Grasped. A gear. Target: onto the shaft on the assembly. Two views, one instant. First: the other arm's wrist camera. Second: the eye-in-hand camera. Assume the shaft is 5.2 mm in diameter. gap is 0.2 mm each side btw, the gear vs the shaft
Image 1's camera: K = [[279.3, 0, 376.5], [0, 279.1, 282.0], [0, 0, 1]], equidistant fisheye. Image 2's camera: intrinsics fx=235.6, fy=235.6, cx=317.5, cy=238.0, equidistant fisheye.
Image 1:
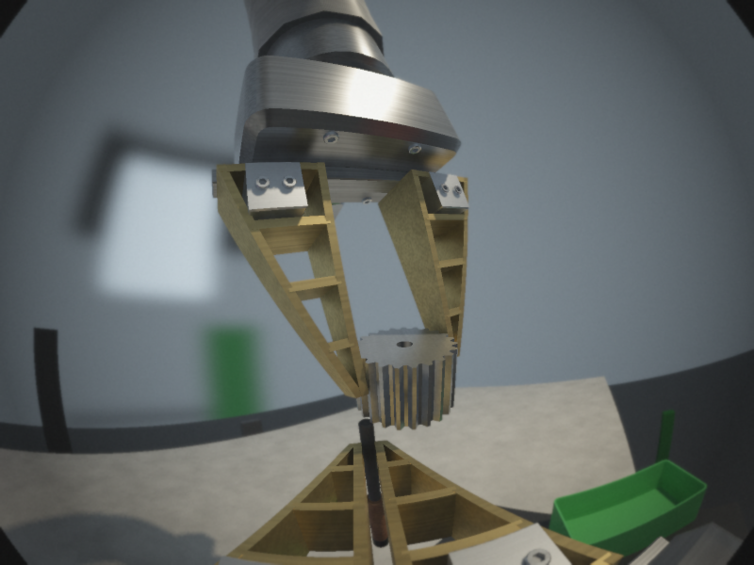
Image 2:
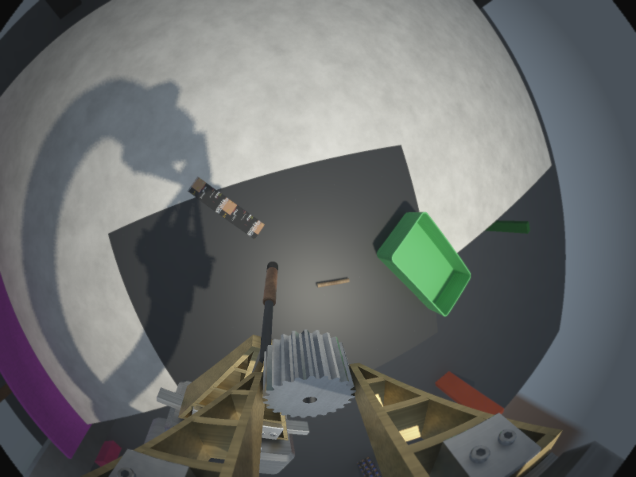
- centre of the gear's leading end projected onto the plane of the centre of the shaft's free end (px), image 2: (304, 356)
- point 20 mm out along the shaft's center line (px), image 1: (360, 370)
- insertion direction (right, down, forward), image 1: [0.07, 0.98, 0.17]
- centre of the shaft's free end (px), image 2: (264, 361)
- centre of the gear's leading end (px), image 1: (405, 399)
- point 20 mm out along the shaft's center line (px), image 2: (263, 398)
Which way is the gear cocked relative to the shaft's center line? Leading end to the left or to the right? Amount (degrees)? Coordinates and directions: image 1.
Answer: left, 1°
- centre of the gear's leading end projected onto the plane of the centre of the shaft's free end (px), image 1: (405, 400)
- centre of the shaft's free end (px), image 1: (365, 422)
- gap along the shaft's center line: 0 mm
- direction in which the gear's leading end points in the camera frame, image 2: [-0.13, -0.39, 0.91]
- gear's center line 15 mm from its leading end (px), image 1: (404, 364)
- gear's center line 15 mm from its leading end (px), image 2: (307, 384)
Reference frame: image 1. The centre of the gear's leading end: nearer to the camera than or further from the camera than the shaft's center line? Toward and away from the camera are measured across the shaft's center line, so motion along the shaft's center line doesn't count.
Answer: further
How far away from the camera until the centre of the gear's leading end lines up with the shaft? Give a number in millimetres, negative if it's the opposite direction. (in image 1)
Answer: -11
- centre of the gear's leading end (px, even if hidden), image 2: (304, 356)
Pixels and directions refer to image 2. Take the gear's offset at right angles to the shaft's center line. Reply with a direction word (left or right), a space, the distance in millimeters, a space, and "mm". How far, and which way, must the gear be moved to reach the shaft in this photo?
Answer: left 18 mm
